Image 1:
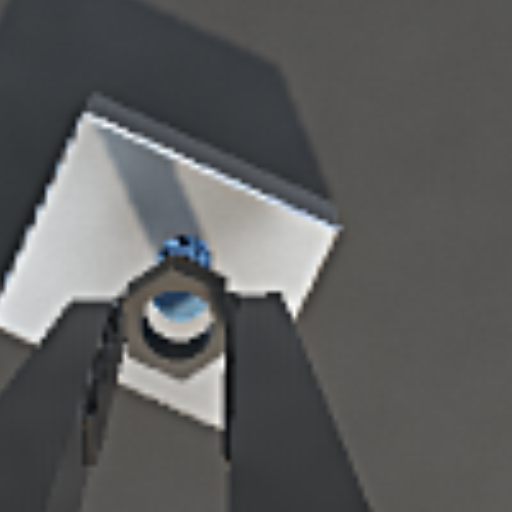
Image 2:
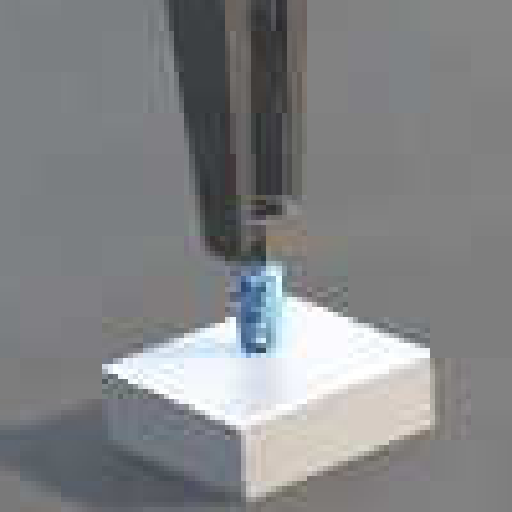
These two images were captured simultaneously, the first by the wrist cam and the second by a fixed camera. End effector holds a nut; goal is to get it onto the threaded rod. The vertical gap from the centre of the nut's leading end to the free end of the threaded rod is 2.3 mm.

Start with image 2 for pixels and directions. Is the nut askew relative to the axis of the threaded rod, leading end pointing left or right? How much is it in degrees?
0°

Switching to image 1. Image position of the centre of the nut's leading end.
(179, 306)

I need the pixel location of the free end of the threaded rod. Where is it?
(180, 294)

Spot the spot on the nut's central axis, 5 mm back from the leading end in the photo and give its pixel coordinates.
(177, 325)

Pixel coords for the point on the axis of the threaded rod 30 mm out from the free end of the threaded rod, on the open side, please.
(160, 428)

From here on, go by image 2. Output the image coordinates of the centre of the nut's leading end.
(258, 249)

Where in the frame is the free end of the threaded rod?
(256, 267)

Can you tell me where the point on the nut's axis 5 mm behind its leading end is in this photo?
(255, 210)

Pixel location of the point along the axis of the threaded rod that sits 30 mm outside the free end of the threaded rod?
(241, 29)

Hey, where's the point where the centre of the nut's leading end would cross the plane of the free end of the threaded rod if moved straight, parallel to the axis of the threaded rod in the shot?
(259, 267)

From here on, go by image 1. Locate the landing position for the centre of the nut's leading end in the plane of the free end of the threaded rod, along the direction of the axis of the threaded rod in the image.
(181, 298)
